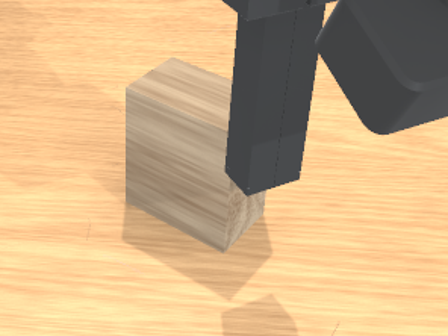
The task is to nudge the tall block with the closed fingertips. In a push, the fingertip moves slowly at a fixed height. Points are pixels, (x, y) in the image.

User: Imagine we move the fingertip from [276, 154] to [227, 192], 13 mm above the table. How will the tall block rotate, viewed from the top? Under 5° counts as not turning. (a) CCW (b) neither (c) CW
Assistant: c
